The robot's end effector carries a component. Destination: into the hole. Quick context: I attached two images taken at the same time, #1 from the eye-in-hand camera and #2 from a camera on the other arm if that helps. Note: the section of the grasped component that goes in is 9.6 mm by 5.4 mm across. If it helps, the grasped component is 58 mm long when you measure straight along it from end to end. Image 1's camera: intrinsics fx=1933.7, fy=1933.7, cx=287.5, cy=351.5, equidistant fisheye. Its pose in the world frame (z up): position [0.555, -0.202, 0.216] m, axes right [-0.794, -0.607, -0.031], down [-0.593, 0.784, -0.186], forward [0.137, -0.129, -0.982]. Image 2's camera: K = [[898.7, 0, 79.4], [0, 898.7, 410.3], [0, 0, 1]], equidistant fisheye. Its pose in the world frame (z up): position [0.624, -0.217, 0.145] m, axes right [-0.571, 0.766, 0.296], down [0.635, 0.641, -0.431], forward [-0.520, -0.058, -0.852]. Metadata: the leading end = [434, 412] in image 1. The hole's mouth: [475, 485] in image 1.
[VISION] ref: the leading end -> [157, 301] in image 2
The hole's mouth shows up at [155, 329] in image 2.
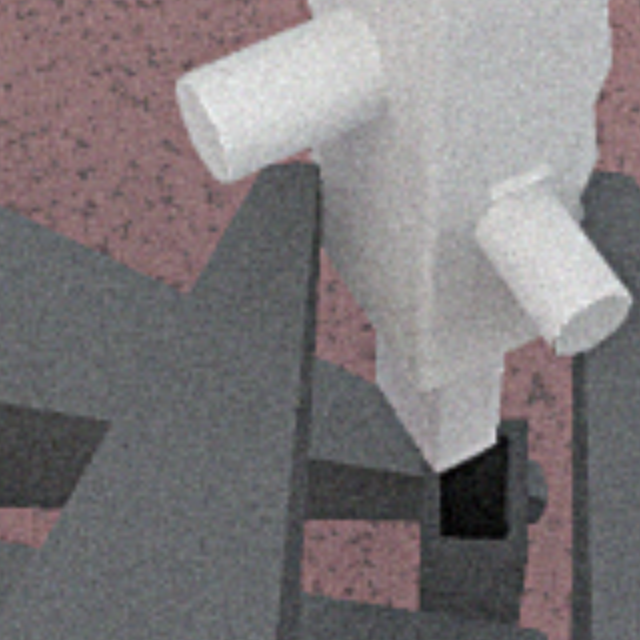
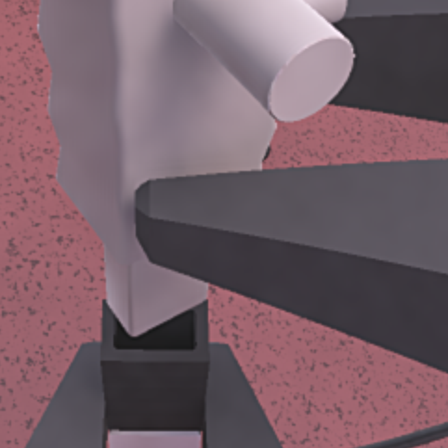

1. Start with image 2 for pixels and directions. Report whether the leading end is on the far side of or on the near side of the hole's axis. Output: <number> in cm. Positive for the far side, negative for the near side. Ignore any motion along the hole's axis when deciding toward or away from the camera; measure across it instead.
-0.35
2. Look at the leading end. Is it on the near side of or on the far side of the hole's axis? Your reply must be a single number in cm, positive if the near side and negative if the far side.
0.35
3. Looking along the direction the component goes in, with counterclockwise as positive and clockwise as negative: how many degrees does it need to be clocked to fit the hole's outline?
-32°
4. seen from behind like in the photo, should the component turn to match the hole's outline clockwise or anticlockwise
clockwise
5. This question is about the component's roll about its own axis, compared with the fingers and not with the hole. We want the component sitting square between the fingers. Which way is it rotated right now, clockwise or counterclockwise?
Right now it's rotated counterclockwise, by 32°.
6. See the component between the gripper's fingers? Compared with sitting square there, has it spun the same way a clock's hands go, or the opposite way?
It has spun the opposite way to a clock's hands, by 32°.
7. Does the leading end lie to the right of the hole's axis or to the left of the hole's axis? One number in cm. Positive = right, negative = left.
0.02
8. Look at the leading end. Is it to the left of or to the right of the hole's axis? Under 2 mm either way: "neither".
neither
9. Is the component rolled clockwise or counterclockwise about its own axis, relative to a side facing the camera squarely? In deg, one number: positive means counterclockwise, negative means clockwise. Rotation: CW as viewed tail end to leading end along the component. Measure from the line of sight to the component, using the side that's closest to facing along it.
33
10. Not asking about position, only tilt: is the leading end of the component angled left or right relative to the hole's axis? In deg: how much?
Left, 1°
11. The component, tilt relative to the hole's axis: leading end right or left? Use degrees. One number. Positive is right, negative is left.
-1
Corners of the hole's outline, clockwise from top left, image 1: [442, 431], [510, 433], [509, 540], [438, 538]
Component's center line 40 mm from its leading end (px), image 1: [451, 72]
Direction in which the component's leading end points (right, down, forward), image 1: [0.04, 0.52, 0.85]
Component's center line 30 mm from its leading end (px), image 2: [161, 95]
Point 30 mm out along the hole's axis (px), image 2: [154, 163]
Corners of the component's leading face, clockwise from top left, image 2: [107, 302], [180, 266], [206, 299], [132, 337]
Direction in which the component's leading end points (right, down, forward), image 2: [0.06, 0.44, 0.90]
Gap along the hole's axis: 1.18 cm
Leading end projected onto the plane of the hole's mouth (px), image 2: [156, 355]
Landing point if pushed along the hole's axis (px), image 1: [432, 486]
